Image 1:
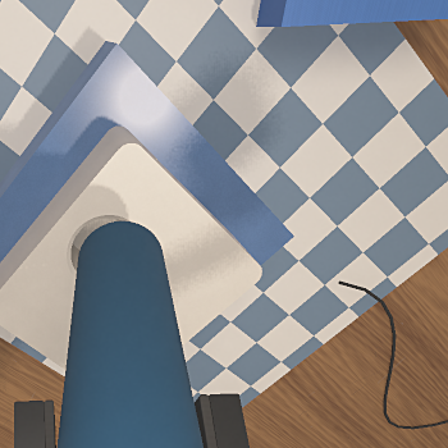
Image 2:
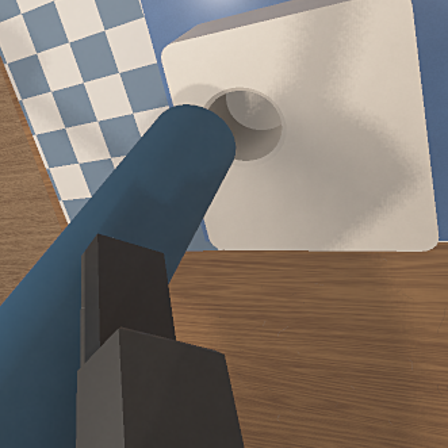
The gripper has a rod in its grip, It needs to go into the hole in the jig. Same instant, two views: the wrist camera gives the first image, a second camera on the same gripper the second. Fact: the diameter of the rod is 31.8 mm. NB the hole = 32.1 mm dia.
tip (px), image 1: [120, 262]
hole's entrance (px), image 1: [106, 254]
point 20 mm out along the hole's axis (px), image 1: [111, 273]
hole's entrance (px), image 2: [240, 128]
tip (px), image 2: [192, 143]
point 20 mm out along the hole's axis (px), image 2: [229, 146]
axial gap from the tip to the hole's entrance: 37 mm
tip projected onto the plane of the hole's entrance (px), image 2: [219, 109]
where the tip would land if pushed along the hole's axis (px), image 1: [109, 228]

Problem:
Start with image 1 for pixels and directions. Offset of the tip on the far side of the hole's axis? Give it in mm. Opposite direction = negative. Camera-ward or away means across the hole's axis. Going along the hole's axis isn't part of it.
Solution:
-11

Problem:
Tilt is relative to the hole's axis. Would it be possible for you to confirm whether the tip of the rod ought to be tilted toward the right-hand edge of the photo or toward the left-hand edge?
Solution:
It ought to be tilted toward the left-hand edge.

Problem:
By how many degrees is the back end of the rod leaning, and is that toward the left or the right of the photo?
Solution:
6°, toward the left.

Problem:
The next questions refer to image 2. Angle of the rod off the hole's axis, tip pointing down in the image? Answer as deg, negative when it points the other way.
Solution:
-7
